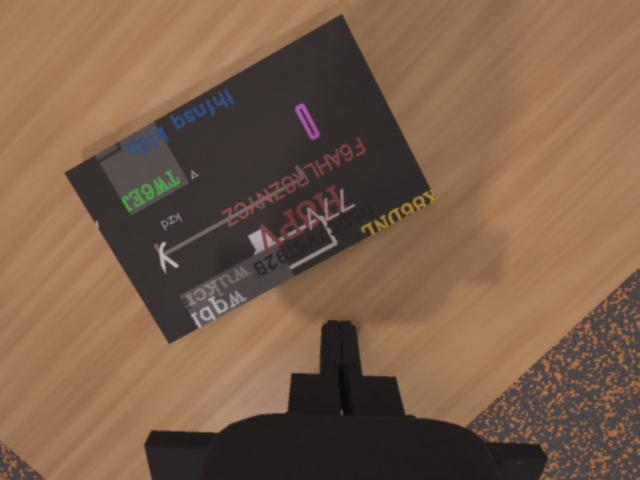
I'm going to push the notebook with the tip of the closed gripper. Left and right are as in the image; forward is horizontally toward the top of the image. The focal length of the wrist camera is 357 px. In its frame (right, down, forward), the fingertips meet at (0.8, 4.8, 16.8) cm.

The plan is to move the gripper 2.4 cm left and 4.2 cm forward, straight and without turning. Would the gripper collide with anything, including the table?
Yes
